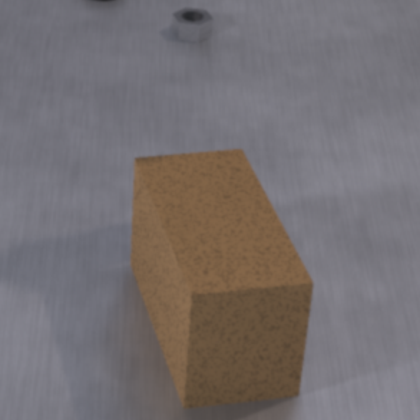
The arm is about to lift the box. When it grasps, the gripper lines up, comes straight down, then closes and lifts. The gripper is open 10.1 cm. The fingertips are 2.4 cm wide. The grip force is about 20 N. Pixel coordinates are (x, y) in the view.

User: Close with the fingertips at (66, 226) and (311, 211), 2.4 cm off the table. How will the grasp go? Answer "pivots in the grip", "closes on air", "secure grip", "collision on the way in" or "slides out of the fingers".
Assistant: secure grip
